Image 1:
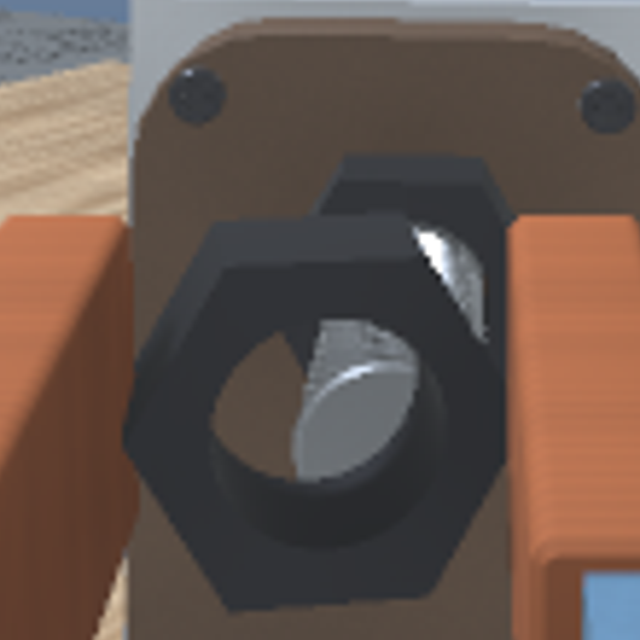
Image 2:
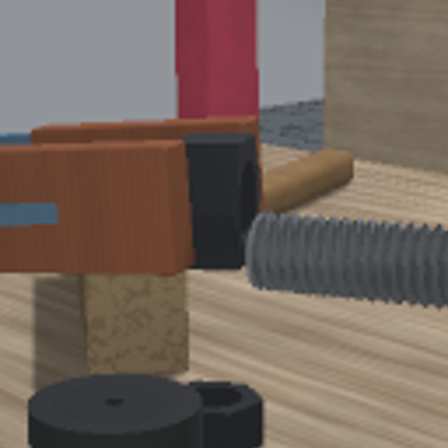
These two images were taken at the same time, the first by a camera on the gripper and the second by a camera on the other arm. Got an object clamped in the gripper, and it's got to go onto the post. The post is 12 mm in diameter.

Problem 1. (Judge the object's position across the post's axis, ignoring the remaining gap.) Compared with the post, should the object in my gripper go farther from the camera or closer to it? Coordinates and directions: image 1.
It should go farther from the camera.
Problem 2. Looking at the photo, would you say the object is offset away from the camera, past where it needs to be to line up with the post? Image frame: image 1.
No
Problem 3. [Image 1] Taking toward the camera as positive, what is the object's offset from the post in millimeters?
5.4 mm
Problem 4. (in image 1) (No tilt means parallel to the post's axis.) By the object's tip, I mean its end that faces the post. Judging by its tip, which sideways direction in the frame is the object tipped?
Left
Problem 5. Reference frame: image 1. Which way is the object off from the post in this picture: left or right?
left
